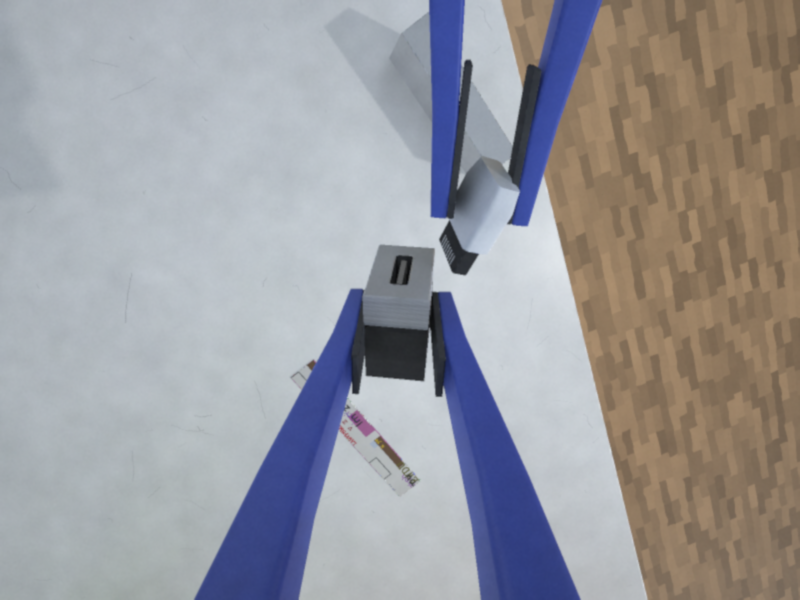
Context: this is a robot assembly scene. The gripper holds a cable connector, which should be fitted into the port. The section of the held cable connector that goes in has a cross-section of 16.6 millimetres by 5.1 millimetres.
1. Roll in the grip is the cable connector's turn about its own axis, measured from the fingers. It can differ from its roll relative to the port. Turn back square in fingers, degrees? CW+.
+19°
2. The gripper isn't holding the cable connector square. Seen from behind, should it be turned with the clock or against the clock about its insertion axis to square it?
It should be turned with the clock.
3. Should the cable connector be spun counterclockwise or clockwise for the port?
Clockwise
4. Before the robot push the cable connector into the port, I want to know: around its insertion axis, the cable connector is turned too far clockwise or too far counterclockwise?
Too far counterclockwise
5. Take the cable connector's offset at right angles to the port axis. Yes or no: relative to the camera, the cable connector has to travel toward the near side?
Yes
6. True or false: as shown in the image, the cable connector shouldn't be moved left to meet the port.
False
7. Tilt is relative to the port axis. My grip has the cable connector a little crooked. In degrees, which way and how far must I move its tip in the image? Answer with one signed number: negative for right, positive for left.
-21°
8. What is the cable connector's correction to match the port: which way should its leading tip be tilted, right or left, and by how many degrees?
Right, 21 degrees
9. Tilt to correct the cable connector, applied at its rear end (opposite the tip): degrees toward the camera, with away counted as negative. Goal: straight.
-4°
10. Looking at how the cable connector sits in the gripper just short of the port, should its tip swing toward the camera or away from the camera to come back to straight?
Its tip should swing 4° toward the camera.
